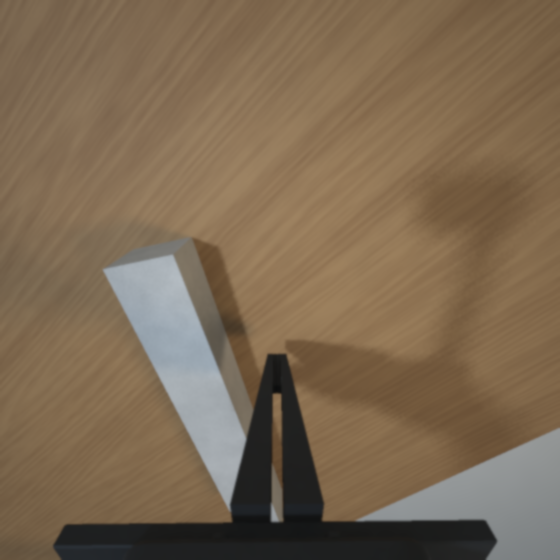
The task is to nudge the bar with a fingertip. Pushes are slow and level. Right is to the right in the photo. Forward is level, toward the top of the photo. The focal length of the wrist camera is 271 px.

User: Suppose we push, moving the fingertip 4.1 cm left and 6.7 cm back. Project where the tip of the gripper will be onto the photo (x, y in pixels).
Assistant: (221, 430)

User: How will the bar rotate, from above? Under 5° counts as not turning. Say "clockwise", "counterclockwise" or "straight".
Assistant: straight

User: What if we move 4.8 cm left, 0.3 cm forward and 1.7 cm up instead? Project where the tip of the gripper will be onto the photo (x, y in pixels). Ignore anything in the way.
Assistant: (191, 374)

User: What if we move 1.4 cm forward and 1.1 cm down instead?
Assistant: (276, 328)

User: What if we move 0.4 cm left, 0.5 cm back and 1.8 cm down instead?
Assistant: (270, 344)

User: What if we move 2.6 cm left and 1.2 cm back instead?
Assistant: (236, 372)
